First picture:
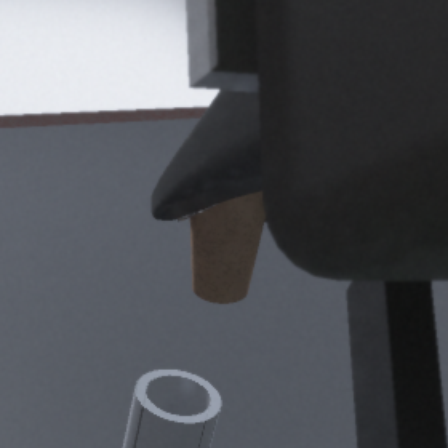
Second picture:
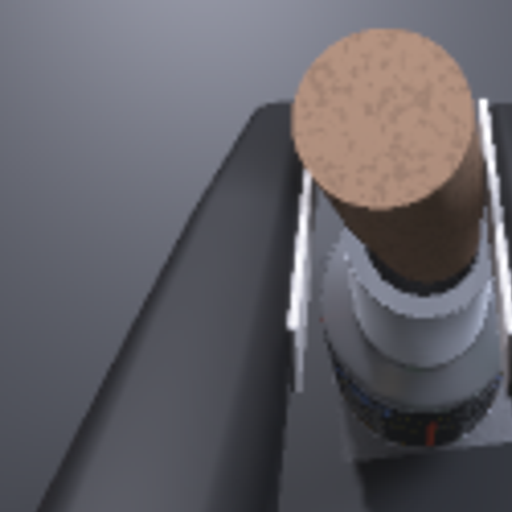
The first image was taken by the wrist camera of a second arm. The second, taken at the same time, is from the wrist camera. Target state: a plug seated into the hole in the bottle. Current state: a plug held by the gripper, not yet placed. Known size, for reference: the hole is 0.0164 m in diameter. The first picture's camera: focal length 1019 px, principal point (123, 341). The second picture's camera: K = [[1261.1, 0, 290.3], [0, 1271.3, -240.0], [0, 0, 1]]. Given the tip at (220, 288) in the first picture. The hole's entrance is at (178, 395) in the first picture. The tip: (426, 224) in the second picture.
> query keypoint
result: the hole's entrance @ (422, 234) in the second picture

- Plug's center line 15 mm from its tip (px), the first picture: (226, 228)
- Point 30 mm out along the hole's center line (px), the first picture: (202, 291)
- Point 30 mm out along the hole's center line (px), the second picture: (424, 165)
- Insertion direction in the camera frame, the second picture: [0.07, 0.57, 0.82]
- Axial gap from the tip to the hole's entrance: 36.0 mm
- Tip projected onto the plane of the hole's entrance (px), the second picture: (423, 298)
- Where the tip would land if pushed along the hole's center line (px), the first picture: (188, 416)

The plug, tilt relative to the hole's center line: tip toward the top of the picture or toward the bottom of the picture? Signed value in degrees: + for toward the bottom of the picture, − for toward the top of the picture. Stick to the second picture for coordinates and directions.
+1

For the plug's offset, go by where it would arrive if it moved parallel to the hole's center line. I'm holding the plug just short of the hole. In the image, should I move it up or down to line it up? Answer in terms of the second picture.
up

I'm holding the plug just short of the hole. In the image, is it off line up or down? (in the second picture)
down

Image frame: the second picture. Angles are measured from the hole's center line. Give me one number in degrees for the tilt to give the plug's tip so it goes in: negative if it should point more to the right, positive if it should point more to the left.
+8°

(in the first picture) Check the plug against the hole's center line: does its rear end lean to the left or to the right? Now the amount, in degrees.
7° left

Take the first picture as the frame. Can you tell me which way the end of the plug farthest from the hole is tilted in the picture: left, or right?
Left
